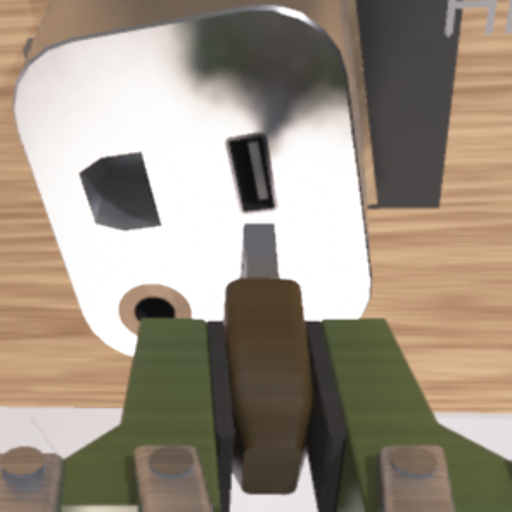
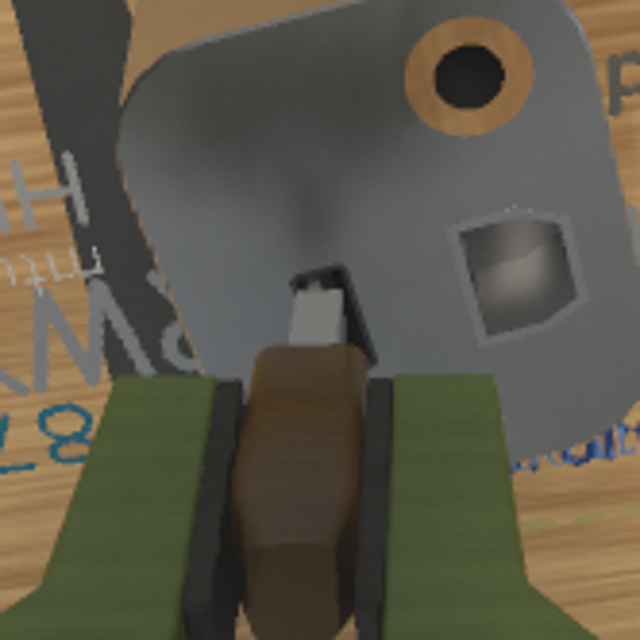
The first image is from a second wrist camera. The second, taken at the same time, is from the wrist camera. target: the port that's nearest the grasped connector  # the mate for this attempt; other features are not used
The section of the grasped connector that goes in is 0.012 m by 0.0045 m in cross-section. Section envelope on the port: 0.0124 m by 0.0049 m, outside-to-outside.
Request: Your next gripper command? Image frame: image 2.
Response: Tilt the grasped connector's tail end 5° to the right and 5° further from the camera, pivoting on its tip. Roll it 13° anticlockwise, as seen from its tail end. Shift the grasped connector 0.001 m to the right and 0.005 m further from the camera. Then slide it straight in.
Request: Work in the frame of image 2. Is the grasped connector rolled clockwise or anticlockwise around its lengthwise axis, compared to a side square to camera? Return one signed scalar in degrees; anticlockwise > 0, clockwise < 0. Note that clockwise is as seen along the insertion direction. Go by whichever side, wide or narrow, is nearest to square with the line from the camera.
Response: 9
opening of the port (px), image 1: [252, 175]
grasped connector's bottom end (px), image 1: [256, 254]
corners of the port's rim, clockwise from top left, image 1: [227, 140], [262, 135], [275, 208], [242, 212]
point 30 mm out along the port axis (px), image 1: [242, 305]
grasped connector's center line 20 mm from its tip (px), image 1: [263, 357]
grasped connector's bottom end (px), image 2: [322, 344]
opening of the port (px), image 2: [334, 322]
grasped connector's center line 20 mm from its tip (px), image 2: [308, 459]
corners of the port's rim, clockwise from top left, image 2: [294, 280], [340, 268], [373, 362], [328, 374]
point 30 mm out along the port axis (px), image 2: [348, 506]
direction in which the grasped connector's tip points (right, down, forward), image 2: [-0.05, -0.45, 0.89]
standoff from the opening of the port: 0.012 m
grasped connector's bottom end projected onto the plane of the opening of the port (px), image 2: [318, 279]
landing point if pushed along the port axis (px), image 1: [259, 206]
